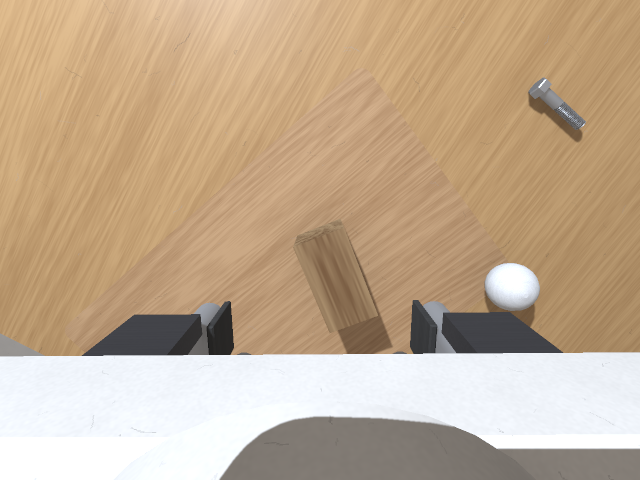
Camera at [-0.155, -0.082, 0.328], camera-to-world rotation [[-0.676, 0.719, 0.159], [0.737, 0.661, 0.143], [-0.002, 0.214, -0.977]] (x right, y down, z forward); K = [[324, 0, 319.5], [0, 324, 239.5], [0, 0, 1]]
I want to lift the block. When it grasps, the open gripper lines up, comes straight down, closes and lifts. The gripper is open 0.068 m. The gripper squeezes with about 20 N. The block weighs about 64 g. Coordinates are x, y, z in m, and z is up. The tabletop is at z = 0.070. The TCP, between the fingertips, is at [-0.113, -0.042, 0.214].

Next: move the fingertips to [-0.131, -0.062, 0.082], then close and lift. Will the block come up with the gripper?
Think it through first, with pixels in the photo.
Open fingertips: [273, 211] and [362, 210]
Their height above the table: 0.012 m
Way in: clear.
The fingers overlap it by 0.029 m from their tips.
They meet a corner or a slope.
That's too steep for friction to hold.
Answer: No
